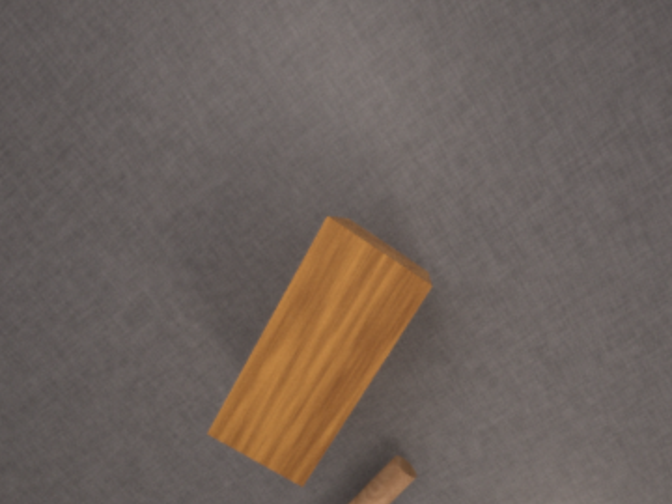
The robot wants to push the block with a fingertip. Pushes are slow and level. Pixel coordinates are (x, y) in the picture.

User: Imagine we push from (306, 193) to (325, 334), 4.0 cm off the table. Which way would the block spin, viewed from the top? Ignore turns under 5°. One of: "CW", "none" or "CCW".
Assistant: CW
